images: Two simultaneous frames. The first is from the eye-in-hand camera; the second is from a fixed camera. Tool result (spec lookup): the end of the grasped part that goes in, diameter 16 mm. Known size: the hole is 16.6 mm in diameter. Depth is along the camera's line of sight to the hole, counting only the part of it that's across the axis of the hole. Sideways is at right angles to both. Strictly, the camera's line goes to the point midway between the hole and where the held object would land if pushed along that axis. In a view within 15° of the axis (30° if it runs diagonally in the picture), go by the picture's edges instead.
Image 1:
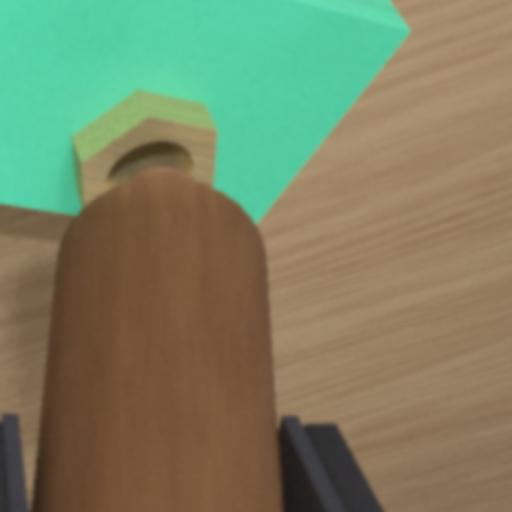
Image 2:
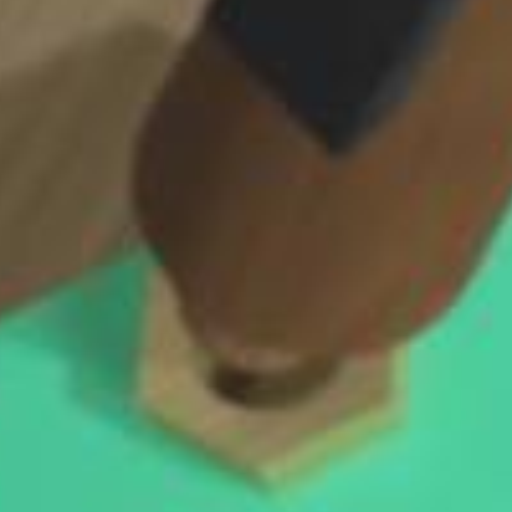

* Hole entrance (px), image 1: x=149, y=175
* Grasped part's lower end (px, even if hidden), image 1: x=160, y=204
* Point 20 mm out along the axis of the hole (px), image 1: x=180, y=253
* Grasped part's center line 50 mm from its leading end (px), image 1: x=157, y=364
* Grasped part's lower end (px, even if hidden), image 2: x=253, y=301
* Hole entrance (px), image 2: x=269, y=333
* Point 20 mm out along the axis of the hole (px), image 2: x=225, y=250
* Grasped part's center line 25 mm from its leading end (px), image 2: x=315, y=188
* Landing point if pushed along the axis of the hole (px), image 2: x=270, y=333
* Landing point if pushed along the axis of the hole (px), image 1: x=149, y=175

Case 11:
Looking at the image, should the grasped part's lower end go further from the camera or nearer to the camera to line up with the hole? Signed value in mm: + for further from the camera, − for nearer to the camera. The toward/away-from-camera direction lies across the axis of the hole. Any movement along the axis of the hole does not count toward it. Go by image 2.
0.0

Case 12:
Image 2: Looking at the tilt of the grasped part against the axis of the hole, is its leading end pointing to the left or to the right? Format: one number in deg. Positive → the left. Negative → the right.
24

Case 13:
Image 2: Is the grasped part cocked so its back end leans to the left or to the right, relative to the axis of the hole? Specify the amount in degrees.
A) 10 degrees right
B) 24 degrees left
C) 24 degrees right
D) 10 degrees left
C
